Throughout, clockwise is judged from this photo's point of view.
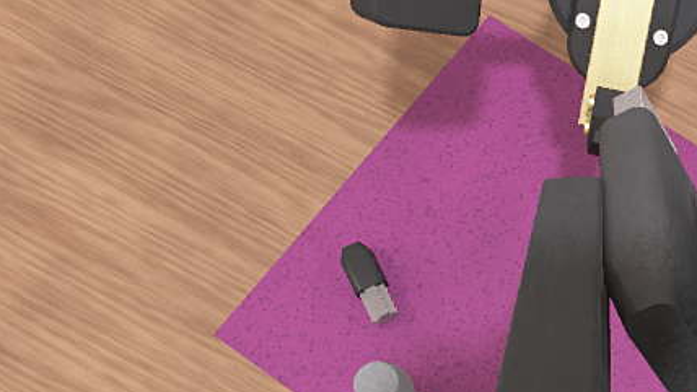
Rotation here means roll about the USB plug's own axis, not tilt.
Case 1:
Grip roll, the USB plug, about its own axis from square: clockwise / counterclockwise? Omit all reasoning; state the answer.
counterclockwise

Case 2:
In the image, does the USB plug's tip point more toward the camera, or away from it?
away

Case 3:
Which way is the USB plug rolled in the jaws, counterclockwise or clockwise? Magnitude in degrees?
counterclockwise, 25 deg
